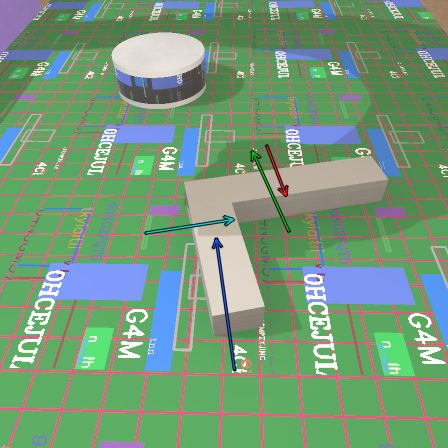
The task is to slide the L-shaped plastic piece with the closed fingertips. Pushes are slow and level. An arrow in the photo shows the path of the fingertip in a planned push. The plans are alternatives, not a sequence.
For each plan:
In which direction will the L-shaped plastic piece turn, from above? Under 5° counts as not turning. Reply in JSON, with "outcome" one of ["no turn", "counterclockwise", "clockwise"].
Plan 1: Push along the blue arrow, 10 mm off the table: {"outcome": "clockwise"}
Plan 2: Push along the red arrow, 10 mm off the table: {"outcome": "clockwise"}
